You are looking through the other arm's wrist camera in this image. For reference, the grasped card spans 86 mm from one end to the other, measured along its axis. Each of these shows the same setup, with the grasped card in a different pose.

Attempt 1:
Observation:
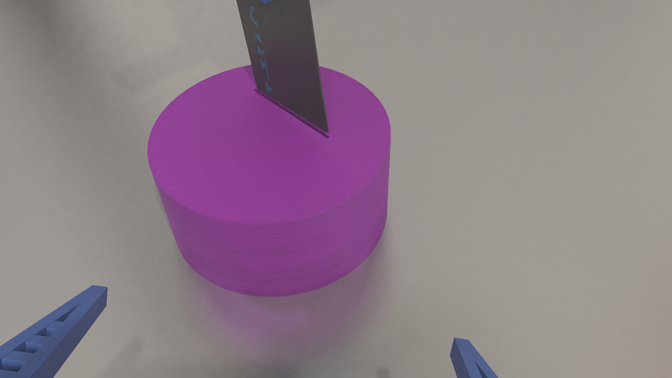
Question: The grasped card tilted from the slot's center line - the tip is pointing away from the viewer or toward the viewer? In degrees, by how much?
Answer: 3 degrees toward
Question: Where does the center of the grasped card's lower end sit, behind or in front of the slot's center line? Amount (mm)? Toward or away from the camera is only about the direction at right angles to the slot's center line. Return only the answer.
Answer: 2.4 mm in front
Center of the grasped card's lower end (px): (291,109)
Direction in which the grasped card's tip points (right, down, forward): [0.11, 0.72, 0.68]

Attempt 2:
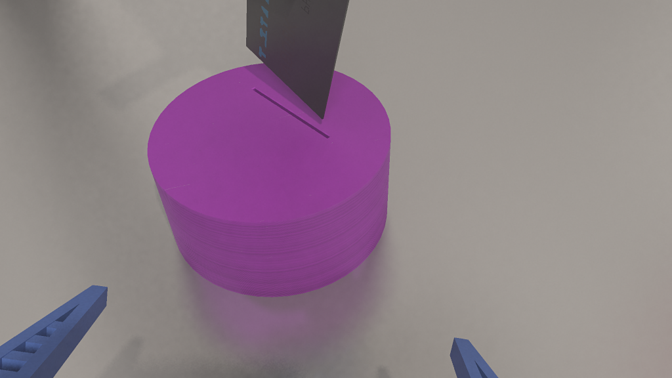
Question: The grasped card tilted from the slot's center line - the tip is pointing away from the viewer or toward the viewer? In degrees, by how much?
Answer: 17 degrees away
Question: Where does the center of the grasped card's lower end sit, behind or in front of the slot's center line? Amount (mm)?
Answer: 4.1 mm behind
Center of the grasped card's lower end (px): (283,81)
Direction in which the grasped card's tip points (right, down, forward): [-0.14, 0.46, 0.88]

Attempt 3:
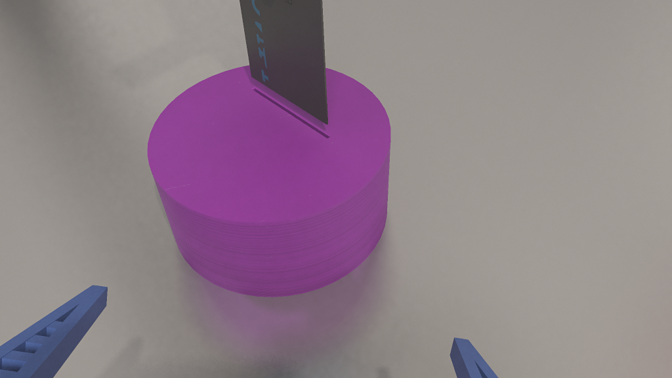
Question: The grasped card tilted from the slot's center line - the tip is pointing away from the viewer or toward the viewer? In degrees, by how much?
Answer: 0 degrees
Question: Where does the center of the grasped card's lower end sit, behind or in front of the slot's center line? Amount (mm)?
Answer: 0.0 mm
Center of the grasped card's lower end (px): (288,99)
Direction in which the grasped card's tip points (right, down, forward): [0.03, 0.70, 0.72]
